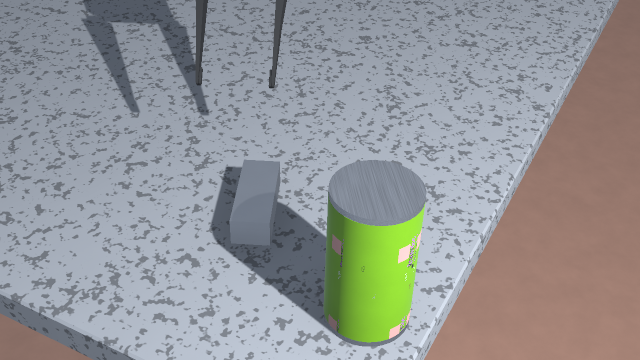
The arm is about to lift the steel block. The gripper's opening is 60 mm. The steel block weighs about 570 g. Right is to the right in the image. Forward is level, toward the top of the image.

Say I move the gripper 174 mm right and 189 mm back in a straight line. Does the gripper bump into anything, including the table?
Yes.
